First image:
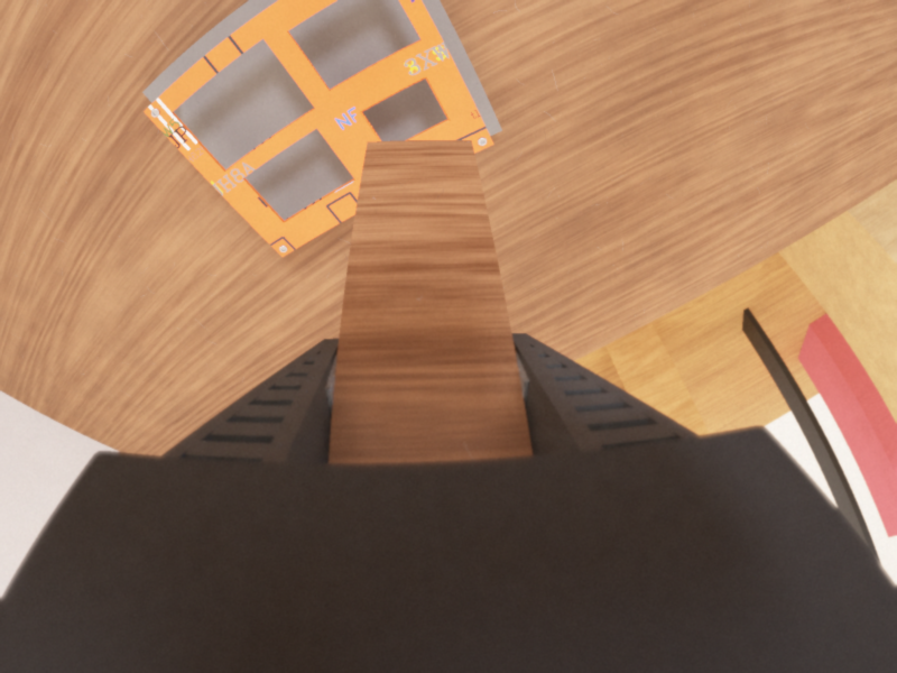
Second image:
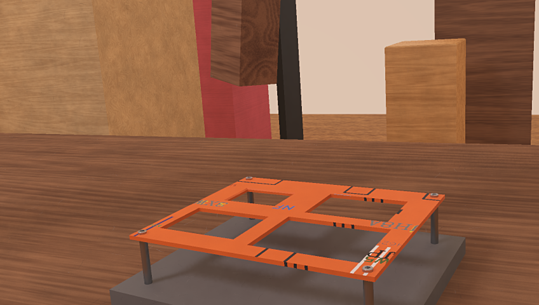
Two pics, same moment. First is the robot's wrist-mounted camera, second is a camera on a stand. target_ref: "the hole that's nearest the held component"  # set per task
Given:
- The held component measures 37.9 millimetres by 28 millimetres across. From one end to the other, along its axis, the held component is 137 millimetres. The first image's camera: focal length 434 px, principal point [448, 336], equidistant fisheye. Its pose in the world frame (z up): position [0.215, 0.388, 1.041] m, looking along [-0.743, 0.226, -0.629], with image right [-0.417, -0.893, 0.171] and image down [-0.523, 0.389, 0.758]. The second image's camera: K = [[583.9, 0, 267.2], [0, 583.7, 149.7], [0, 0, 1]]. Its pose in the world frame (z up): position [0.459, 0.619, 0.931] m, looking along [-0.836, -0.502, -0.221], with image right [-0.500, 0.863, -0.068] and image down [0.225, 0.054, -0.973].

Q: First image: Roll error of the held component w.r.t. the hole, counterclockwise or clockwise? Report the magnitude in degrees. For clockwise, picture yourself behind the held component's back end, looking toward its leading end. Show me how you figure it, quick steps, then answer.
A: Across its leading end, its midline runs from [370, 173] to [469, 171]
Matched to the hole, that would run from [376, 191] to [465, 152]
So it's rolled about 27° clockwise
So: clockwise, 27°

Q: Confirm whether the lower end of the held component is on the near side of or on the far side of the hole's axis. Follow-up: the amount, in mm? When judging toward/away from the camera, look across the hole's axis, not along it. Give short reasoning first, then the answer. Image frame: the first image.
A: The first image: leading end at [419, 172], hole at [405, 116]
The second image: leading end at [242, 80], hole at [260, 196]
Let g be the gap along the axis, d the offset away from the first image's camera, and s the offset to the right in the first image
s ≈ -0.4 mm
In the first image it looks 22.5 mm out along the axis: 0.36 g + 0.93 d = 22.5
In the second image it looks 76.8 mm out along the axis: 0.96 g + 0.2 d + 0.22 s = 76.8
Solving: g = 81.6 mm, d = -7.4 mm
So: near side, 7.4 mm

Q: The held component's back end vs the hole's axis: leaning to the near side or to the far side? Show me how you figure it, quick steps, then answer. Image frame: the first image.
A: If it were straight, the held component would be seen about 29° from end-on
It's seen about 32° from end-on
Its back end leans 32 - 29 = 3° to the far side, so its leading end points to the near side
So: far side

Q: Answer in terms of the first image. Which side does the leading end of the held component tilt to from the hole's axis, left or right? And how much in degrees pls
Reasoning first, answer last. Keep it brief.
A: Leading end at [419, 172]
50 mm back along its center line: [422, 260]
If it were straight, that would be at [440, 252]
The difference has a component of 19.9 px left
At about 3.38 px/mm, that's 19.9 / 3.38 = 5.9 mm
Its back end leans asin(5.9 / 50) = 7° that way, so its leading end points right
So: right, 7°
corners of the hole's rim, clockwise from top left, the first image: [361, 112], [425, 78], [448, 120], [387, 151]
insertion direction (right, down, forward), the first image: [-0.17, -0.76, 0.63]
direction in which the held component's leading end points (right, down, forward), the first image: [-0.06, -0.80, 0.59]
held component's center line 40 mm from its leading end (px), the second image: [244, 18]
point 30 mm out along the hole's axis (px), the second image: [256, 154]
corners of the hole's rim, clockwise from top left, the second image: [225, 199], [247, 188], [294, 193], [274, 205]
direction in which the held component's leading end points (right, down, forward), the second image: [-0.04, 0.96, 0.28]
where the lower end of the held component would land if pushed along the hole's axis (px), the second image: [252, 199]
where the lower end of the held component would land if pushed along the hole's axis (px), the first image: [401, 103]
